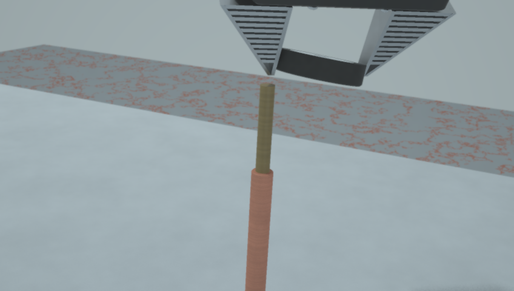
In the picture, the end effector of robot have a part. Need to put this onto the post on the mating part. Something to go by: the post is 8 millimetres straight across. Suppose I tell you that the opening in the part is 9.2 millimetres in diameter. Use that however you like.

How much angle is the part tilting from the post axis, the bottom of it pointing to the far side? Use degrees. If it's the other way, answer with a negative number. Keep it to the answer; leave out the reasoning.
-8.1
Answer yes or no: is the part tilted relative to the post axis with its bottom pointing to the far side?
No
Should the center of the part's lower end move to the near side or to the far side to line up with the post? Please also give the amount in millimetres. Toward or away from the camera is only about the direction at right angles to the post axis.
Hard to tell from this view: somewhere between 10.0 mm to the near side and 0.0 mm. I'd look again from closer, or from another side.
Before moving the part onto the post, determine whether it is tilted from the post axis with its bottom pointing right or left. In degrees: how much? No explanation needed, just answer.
Left, 7.7 degrees
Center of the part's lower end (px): (317, 77)
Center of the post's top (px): (267, 84)
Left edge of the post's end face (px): (260, 84)
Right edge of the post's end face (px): (275, 85)
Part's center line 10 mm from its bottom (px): (321, 58)
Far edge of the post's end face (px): (268, 83)
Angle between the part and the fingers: 38.1 degrees
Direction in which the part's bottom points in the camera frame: [-0.20, 0.96, 0.21]
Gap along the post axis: 4.6 mm
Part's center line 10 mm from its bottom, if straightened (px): (318, 58)
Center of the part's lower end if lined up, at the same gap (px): (268, 76)
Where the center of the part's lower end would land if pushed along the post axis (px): (316, 85)
